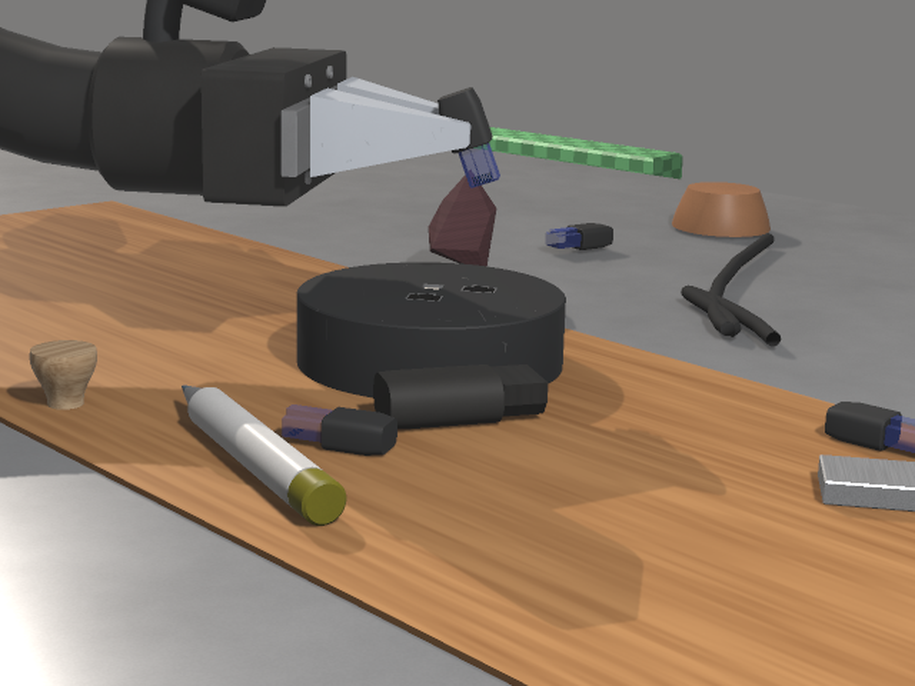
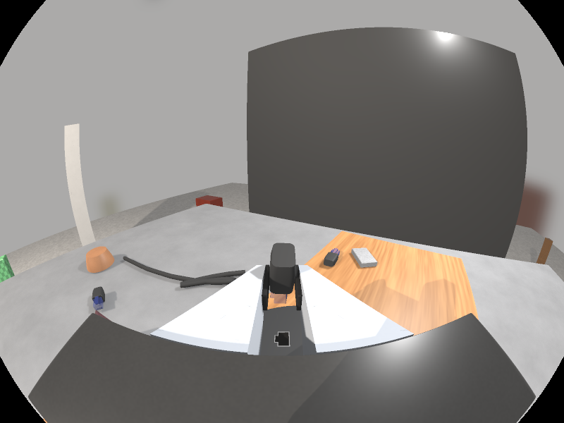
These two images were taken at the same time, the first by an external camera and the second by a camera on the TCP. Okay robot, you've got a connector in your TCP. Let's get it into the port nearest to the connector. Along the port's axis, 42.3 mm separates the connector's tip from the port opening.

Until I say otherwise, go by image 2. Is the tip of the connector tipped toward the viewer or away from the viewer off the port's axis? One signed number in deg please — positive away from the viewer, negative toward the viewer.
+20
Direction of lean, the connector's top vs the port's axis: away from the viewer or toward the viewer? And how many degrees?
20 degrees toward
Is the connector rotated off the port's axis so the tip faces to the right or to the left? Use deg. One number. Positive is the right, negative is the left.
-3
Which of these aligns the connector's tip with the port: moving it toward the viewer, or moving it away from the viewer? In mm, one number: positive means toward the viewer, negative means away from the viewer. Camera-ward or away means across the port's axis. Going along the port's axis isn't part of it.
+1
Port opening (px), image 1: (478,289)
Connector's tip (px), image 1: (485,182)
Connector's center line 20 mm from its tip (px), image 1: (468,133)
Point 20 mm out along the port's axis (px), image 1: (480,239)
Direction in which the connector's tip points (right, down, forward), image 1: [0.32, 0.91, 0.25]
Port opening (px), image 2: (283,338)
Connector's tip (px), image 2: (280,294)
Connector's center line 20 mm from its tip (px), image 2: (281,275)
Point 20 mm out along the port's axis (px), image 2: (283,321)
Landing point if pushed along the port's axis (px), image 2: (280,337)
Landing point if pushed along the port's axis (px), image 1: (482,288)
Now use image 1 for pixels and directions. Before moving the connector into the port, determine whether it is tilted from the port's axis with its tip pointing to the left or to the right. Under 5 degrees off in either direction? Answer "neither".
Right
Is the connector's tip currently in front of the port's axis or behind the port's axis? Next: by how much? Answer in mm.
2 mm behind
